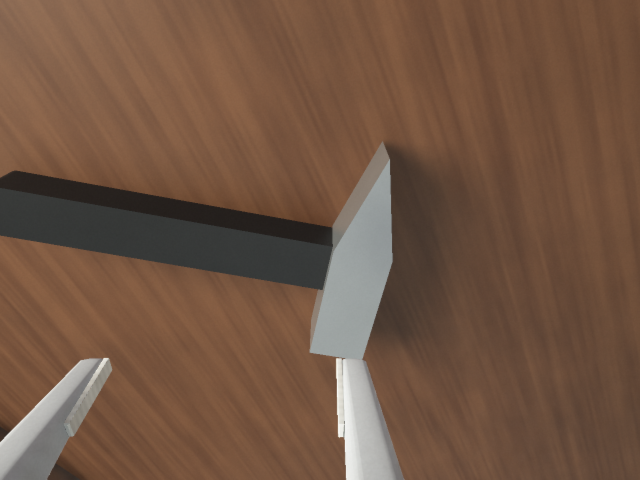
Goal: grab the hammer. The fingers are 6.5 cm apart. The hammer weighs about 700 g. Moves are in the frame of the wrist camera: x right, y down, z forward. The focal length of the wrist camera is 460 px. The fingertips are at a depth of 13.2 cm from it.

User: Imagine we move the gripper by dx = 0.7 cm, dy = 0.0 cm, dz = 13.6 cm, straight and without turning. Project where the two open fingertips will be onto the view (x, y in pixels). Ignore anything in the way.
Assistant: (229, 301) and (340, 300)

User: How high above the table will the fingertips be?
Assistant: 0.7 cm

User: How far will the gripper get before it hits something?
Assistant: About 11.0 cm

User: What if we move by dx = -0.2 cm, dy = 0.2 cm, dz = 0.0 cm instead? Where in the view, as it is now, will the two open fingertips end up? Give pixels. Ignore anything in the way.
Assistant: (105, 369) and (330, 369)
